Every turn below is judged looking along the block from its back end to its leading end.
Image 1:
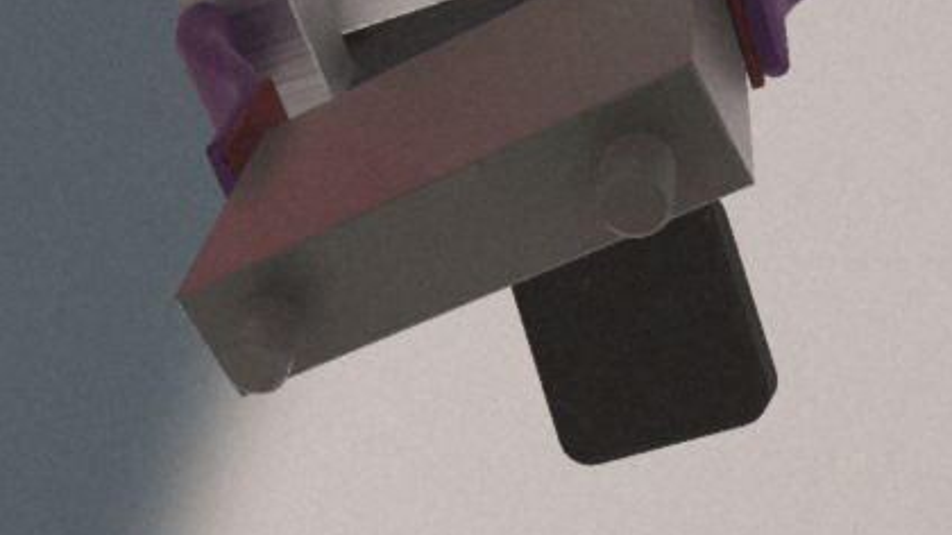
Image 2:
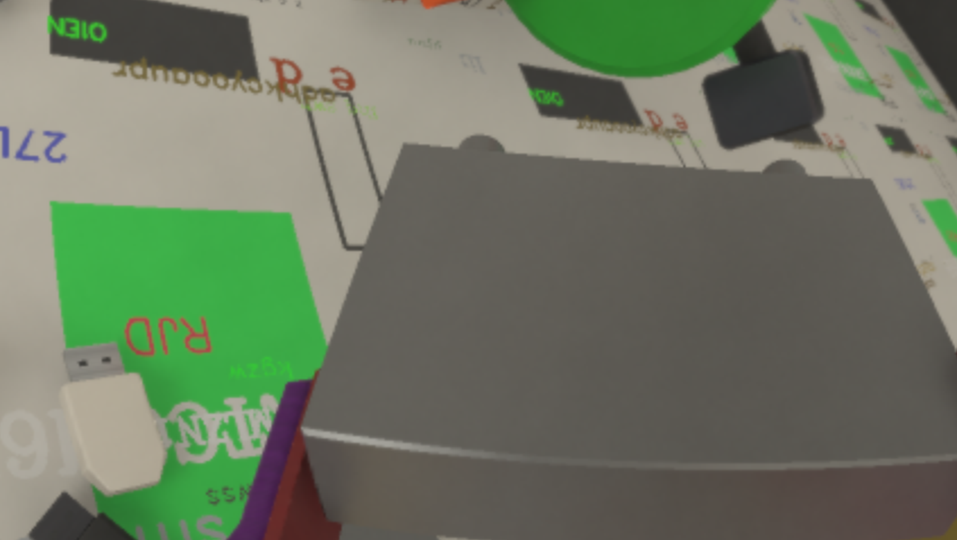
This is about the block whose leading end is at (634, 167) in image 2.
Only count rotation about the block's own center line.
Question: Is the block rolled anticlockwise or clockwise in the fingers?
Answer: clockwise

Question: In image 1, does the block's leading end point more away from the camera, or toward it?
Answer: toward
